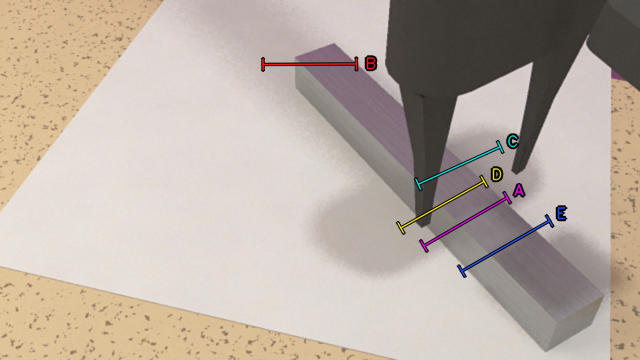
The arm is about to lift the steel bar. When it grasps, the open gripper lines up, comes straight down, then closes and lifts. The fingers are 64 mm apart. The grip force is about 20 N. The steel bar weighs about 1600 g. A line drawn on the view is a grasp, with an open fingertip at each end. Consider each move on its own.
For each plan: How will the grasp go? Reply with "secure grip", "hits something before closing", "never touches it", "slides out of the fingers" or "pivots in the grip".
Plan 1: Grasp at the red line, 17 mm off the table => slides out of the fingers
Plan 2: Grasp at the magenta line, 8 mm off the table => pivots in the grip
